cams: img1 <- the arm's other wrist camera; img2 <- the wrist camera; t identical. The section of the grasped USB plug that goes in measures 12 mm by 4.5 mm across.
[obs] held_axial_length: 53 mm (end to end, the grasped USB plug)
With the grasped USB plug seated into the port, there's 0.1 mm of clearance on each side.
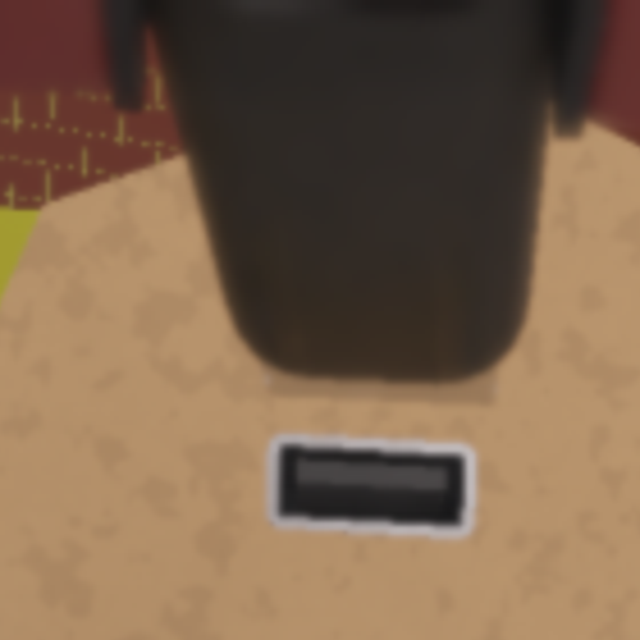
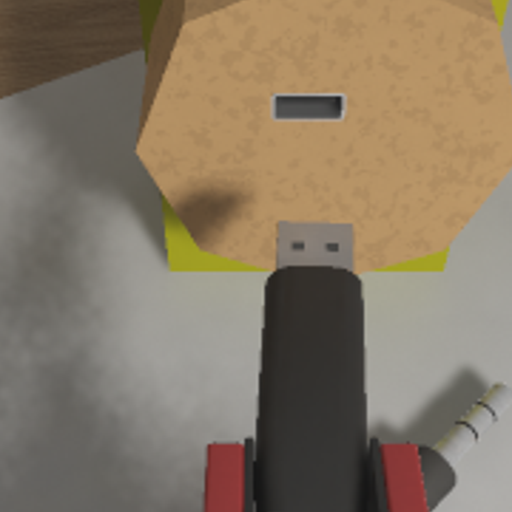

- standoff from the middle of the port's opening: 31.7 mm
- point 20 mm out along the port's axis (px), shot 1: x=379, y=401
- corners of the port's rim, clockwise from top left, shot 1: x=278, y=443, x=467, y=454, x=464, y=528, x=275, y=518
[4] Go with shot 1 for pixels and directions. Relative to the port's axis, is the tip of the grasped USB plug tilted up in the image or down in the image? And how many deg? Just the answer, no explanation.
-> 0°
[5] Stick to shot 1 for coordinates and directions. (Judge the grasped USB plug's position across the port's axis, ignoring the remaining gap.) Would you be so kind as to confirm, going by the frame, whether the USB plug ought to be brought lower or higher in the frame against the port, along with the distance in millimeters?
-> Higher, 0.9 mm
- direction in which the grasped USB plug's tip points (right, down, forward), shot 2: [0.05, -0.79, 0.61]
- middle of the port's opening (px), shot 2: x=308, y=107
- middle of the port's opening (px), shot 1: x=371, y=486
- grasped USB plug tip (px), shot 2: x=314, y=231
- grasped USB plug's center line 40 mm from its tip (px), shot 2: x=311, y=440
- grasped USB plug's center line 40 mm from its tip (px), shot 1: x=358, y=44
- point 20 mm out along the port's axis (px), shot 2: x=312, y=179
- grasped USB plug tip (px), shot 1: x=383, y=358
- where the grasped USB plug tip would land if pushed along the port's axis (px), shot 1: x=370, y=500
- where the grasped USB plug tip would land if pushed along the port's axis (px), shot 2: x=308, y=111
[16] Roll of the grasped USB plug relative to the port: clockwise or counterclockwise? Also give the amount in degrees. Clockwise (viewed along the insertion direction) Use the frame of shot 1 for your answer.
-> 0°
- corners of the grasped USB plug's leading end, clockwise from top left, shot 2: x=277, y=219, x=353, y=222, x=351, y=243, x=277, y=240
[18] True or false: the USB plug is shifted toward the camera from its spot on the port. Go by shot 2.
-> False
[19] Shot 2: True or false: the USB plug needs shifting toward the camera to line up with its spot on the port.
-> True
